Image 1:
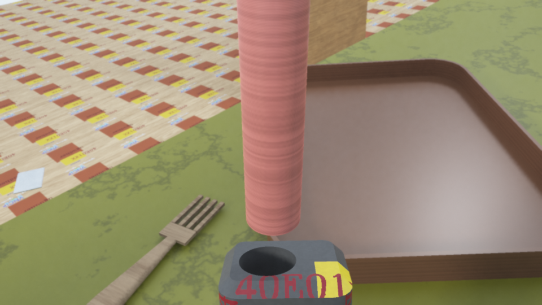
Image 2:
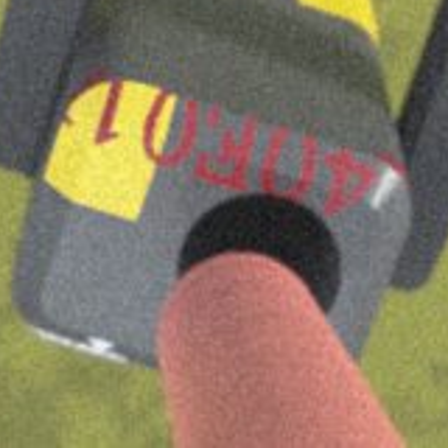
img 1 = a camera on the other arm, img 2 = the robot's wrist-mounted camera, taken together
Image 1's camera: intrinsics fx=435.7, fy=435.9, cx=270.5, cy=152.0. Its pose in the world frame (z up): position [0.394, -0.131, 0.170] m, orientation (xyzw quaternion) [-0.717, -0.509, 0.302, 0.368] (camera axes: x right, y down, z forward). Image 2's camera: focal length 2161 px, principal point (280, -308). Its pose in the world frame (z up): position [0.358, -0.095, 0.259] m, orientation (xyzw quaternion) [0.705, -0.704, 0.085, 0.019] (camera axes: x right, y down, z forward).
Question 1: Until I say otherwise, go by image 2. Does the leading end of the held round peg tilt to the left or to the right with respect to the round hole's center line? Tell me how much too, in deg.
4° left
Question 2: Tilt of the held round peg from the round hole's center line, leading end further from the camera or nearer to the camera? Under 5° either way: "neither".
Further
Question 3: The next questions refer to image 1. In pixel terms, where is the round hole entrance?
(267, 260)
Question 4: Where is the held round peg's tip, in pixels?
(273, 216)
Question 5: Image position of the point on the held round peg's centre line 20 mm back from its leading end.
(273, 131)
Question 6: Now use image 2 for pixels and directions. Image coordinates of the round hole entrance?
(259, 270)
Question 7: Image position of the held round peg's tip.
(238, 336)
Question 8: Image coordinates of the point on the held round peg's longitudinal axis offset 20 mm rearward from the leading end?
(263, 400)
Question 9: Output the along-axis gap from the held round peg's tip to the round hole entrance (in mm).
9.5
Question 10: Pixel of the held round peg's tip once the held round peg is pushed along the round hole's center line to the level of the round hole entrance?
(237, 273)
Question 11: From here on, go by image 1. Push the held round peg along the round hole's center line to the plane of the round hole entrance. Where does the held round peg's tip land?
(274, 258)
